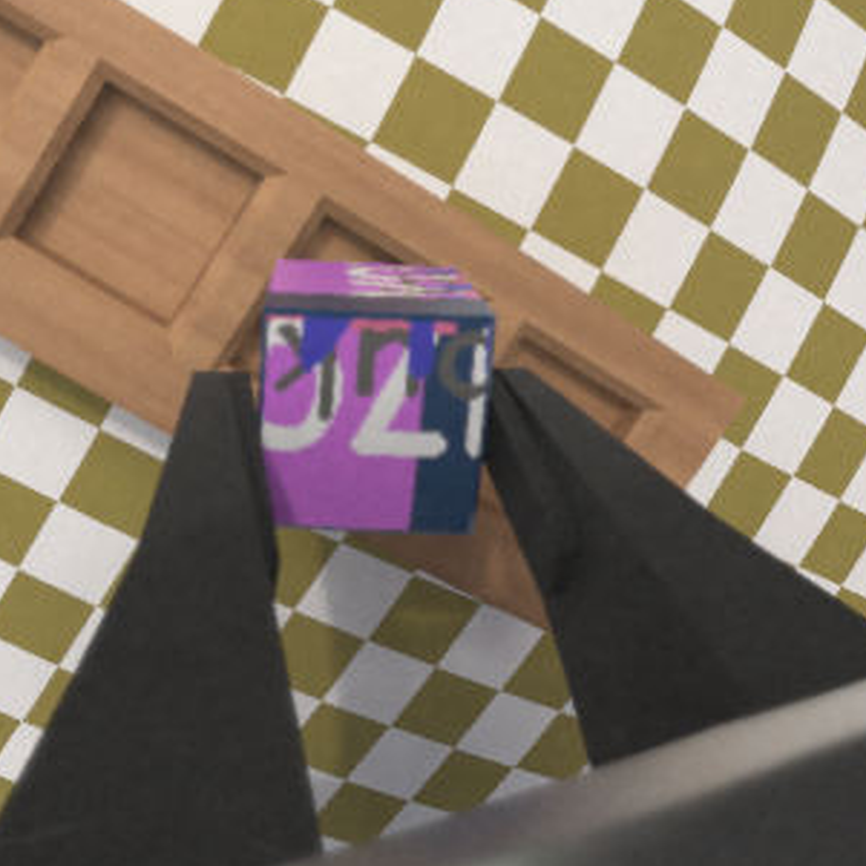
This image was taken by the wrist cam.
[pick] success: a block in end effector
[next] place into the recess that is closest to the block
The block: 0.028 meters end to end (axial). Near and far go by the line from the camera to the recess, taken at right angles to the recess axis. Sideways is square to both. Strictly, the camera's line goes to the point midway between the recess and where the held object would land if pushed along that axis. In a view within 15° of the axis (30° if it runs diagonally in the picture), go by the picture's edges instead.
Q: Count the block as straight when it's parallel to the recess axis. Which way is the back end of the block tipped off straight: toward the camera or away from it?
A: The back end is tipped toward the camera.

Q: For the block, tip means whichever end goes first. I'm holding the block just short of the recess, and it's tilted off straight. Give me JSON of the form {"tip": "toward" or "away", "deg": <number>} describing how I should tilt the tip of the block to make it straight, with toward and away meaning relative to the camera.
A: {"tip": "toward", "deg": 8.1}

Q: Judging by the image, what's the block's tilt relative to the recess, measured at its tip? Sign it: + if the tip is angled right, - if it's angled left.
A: 4.8°

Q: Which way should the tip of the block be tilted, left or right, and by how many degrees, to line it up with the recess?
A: Left, 4.8 degrees

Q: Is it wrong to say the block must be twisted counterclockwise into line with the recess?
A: Yes

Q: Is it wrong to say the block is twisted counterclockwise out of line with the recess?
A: No

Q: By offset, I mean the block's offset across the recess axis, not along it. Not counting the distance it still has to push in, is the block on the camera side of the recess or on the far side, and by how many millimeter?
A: On the camera side, 1 mm.

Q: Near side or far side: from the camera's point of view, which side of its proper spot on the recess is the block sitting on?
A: Near side
